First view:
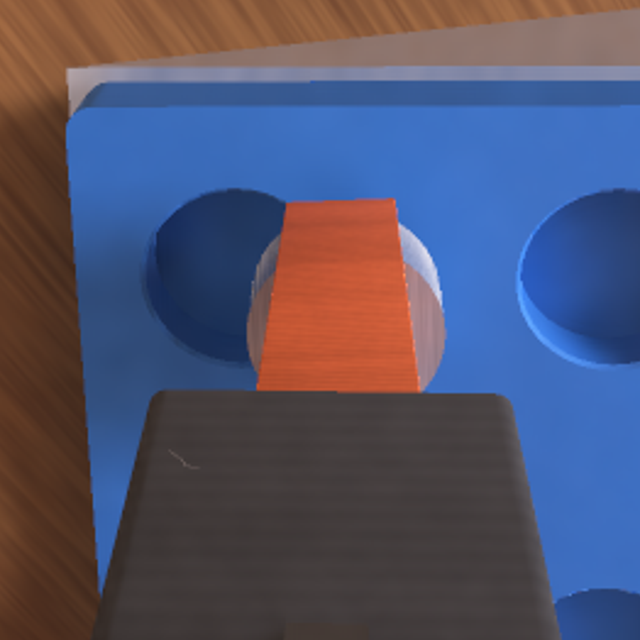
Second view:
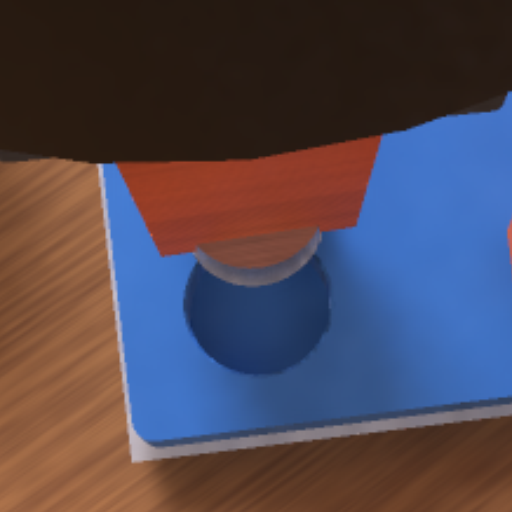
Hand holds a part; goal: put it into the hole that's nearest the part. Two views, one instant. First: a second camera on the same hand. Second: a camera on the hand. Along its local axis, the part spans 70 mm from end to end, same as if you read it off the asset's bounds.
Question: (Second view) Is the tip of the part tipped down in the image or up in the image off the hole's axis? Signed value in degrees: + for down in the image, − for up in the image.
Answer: 3

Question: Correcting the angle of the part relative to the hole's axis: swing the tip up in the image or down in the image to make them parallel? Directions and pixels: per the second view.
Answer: Up

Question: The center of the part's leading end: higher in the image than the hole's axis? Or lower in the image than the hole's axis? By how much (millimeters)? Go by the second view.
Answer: Higher, 10.8 mm

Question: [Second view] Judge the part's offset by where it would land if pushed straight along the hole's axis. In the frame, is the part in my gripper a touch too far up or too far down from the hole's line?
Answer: up

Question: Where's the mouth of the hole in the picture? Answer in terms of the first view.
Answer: (237, 279)

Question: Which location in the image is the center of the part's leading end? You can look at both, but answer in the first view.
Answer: (346, 291)

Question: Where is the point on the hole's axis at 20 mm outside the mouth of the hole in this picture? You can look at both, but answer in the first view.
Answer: (209, 381)

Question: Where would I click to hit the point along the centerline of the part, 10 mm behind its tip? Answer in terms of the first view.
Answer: (346, 340)

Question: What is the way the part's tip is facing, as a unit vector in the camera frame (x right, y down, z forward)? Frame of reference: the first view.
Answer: [0.00, -0.27, 0.96]

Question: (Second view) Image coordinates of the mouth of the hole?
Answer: (258, 303)

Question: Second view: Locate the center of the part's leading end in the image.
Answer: (253, 218)

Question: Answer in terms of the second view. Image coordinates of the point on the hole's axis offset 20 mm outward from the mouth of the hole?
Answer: (252, 266)

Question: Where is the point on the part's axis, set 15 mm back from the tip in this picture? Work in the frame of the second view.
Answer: (250, 178)

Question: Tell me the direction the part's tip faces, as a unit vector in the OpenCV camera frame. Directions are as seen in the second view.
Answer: [0.09, 0.10, 0.99]

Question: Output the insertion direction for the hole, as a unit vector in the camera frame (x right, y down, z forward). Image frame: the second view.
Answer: [0.10, 0.05, 0.99]

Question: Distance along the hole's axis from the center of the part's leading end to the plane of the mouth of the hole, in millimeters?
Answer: 0.9 mm

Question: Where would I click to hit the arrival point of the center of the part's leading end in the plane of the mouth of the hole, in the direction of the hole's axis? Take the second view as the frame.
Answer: (254, 220)

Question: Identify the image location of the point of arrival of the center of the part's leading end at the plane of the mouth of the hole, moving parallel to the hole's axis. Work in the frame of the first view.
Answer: (346, 286)
